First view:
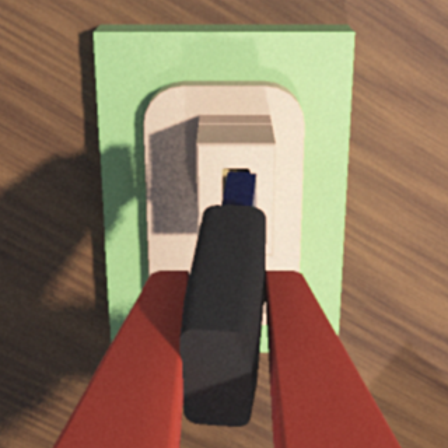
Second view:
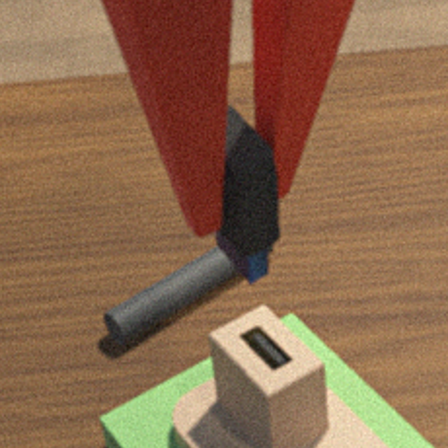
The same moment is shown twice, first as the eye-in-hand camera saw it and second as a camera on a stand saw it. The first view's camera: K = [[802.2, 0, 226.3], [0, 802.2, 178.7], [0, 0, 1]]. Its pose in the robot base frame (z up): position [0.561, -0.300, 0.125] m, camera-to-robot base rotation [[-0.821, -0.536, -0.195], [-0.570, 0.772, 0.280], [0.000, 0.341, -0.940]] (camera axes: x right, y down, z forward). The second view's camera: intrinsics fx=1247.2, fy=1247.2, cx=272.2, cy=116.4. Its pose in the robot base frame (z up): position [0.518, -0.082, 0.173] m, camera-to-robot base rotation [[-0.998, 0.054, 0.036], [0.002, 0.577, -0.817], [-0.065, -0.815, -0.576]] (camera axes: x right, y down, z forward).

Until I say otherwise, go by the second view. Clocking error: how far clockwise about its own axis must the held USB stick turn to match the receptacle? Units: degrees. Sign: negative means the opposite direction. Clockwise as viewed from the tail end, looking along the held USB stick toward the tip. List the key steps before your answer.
Across its tip, its midline runs from [232, 264] to [251, 253]
Matched to the receptacle, that would run from [232, 264] to [251, 253]
So it's rolled about 0°
=> 0
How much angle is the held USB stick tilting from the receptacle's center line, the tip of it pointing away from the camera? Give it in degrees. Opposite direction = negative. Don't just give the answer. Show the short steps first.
Tip at [242, 259]
30 mm back along its center line: [235, 160]
If it were straight, that would be at [229, 134]
The difference has a component of 22.8 px towards the camera
At about 3.33 px/mm, that's 22.8 / 3.33 = 6.8 mm
Its tail end leans asin(6.8 / 30) = 13° that way, so its tip points away from the camera
=> 13
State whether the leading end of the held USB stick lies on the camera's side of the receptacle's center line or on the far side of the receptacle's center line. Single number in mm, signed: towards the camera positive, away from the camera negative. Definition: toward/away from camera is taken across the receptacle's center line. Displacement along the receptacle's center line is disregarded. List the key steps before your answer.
The second view: tip at [242, 259], receptacle at [265, 347]
The first view: tip at [241, 205], receptacle at [236, 201]
Let g be the gap along the axis, d the offset away from the second view's camera, and s the offset to the right in the second view
s ≈ -2.8 mm
In the second view it looks 17.3 mm out along the axis: 0.7 g + 0.71 d + 0.01 s = 17.3
In the first view it looks 0.5 mm out along the axis: 0.37 g - 0.79 d + 0.49 s = 0.5
Solving: g = 18.4 mm, d = 6.3 mm
=> -6.3
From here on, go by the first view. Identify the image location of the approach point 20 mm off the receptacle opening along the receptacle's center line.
[237, 249]
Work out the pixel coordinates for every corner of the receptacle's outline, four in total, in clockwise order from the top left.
[221, 168], [250, 168], [250, 234], [221, 234]
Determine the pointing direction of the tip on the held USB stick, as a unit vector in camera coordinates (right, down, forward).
[0.10, -0.53, 0.84]
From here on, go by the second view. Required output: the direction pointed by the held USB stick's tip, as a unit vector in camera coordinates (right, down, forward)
[0.02, 0.67, 0.75]
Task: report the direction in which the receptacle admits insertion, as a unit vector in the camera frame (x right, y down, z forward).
[0.06, 0.81, 0.58]
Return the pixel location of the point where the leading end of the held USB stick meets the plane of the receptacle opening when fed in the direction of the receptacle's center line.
[249, 327]
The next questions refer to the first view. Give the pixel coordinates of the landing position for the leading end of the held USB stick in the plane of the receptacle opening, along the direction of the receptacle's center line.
[240, 165]
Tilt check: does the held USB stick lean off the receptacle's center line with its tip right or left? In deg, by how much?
6° right
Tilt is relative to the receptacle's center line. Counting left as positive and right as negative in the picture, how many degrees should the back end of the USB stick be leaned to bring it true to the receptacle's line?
-6°
